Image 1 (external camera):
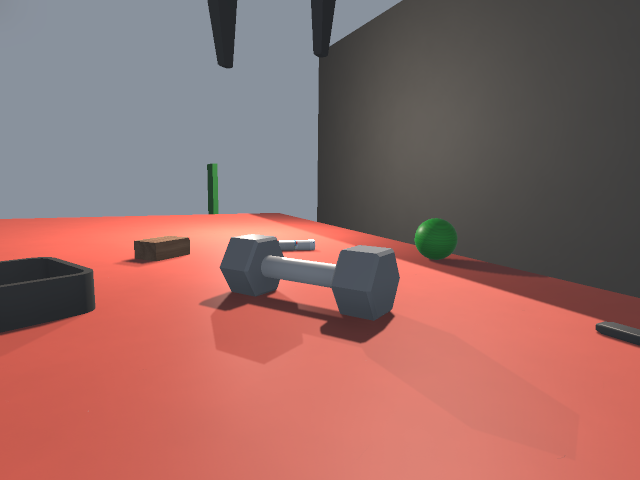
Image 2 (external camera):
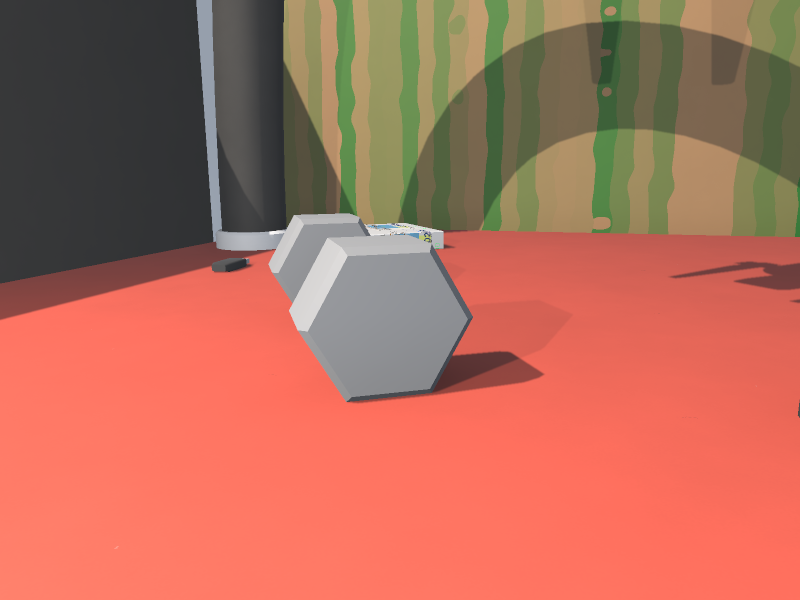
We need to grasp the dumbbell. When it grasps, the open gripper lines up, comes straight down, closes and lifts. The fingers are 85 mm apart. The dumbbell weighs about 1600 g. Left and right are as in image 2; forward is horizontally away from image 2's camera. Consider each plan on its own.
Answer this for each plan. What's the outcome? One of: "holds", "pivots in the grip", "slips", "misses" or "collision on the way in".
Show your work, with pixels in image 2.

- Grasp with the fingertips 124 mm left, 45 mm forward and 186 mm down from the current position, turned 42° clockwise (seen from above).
Open fingertips: (226, 265) and (297, 247)
Their height above the table: 37 mm
Way in: clear.
The fingers overlap it by 5 mm from their tips.
They meet a corner or a slope.
That's too steep for friction to hold.
Answer: slips

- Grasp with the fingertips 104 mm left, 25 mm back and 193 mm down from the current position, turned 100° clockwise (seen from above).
Open fingertips: (192, 290) and (354, 282)
Their height above the table: 29 mm
Way in: a finger hits the dumbbell at (354, 262).
Answer: collision on the way in
